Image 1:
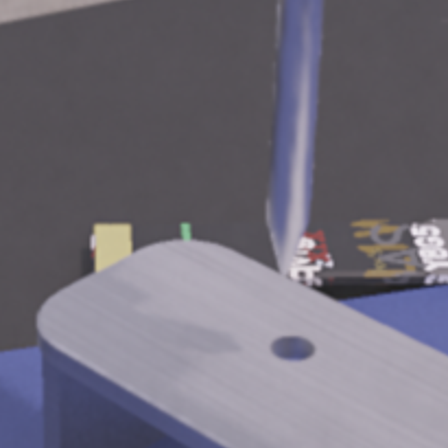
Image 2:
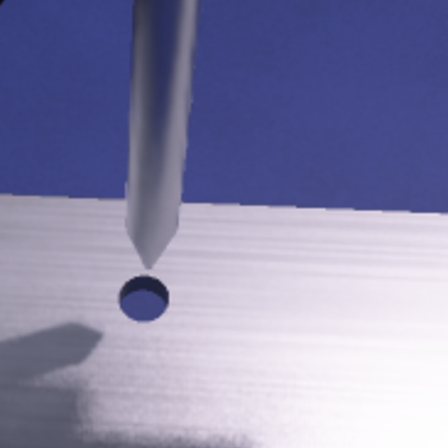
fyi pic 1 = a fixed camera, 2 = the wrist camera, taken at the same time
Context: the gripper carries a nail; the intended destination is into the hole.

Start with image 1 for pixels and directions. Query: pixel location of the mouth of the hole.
x=292, y=348

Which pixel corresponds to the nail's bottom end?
x=284, y=274

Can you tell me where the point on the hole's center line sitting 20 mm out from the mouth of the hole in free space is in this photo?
x=300, y=193

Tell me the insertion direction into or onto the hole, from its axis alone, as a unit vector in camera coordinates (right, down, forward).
[0.01, 0.89, 0.46]

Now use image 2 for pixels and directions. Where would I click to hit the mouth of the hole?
x=143, y=298

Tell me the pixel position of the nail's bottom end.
x=148, y=266

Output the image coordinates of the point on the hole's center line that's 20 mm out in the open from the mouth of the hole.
x=155, y=191

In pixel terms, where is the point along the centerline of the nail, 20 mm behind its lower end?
x=158, y=129

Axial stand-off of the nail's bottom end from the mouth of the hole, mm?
10.7 mm

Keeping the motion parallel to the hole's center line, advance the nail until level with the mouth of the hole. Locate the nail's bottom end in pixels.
x=142, y=318

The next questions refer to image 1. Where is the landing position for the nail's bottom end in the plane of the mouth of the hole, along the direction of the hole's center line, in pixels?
x=280, y=356

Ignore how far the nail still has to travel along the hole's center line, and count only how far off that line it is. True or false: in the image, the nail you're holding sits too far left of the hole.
True

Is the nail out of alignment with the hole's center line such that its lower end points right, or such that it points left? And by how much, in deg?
1° left

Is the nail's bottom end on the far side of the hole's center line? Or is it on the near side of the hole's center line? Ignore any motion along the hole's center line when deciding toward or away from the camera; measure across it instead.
Near side

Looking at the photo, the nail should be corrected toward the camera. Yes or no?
No

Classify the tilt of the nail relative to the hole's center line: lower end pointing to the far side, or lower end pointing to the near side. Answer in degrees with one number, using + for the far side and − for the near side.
-3

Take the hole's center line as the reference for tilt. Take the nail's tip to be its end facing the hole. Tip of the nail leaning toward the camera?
Yes
